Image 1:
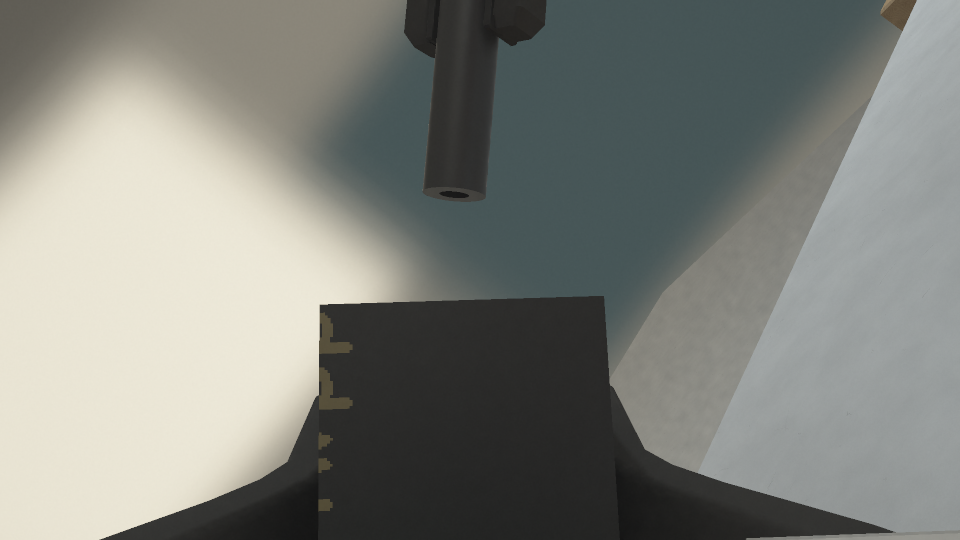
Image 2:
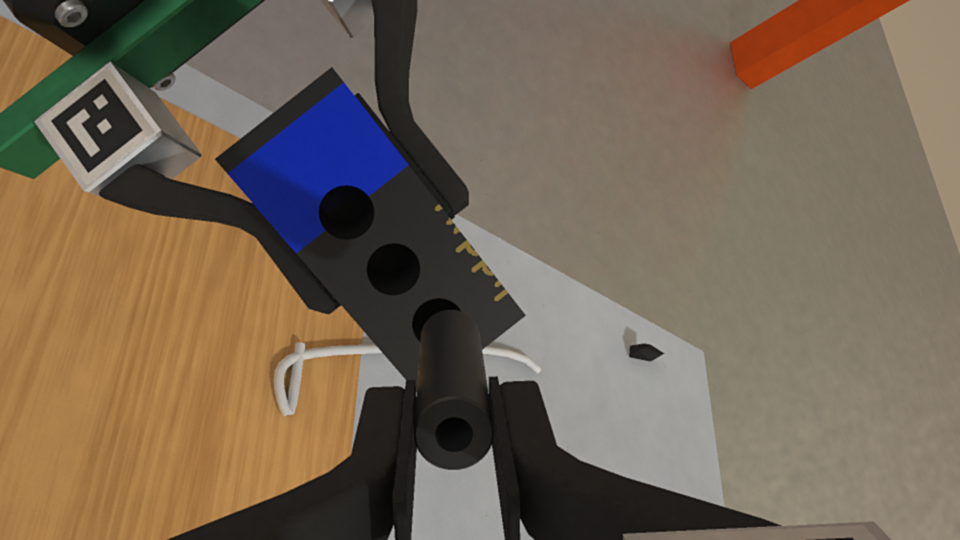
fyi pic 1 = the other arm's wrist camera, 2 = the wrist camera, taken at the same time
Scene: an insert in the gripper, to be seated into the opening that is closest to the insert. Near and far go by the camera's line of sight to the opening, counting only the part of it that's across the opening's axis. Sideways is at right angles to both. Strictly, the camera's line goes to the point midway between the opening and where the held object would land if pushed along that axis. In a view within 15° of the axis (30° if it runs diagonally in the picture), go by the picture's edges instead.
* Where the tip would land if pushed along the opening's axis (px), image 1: (458, 348)
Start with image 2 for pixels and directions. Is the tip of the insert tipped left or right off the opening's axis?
Right
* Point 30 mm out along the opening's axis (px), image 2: (467, 387)
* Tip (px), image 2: (450, 338)
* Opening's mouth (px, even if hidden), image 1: (471, 351)
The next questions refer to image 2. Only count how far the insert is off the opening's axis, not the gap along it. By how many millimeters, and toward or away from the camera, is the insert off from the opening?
4 mm toward the camera.
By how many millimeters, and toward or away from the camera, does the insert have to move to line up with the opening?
4 mm away from the camera.
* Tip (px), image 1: (454, 194)
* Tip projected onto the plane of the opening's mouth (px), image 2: (432, 300)
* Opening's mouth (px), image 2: (438, 323)
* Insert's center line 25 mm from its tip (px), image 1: (469, 18)
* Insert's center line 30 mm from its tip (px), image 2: (453, 427)
